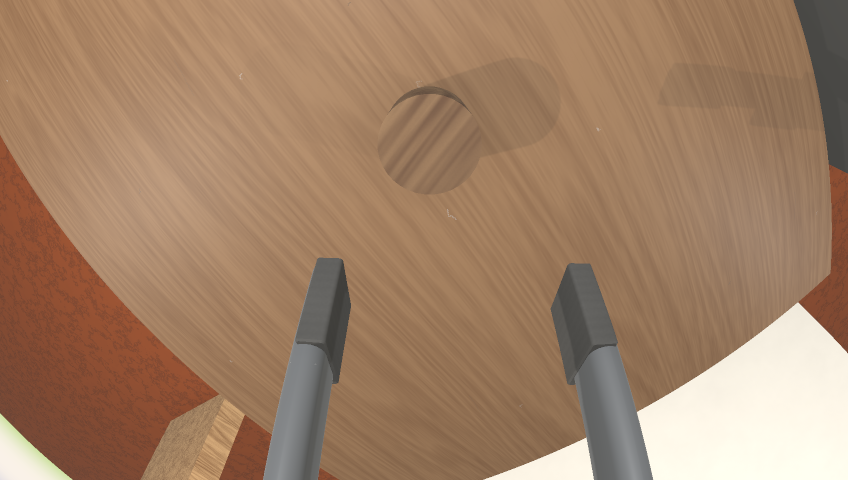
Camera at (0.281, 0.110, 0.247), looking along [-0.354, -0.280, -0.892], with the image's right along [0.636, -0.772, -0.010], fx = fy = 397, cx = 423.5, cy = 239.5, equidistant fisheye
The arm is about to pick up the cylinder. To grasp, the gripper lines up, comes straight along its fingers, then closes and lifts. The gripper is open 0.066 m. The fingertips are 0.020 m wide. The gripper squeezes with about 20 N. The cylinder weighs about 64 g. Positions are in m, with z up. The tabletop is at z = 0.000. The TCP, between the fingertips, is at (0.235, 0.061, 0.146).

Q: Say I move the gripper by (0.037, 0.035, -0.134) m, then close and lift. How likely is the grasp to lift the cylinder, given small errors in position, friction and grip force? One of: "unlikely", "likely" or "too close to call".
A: too close to call
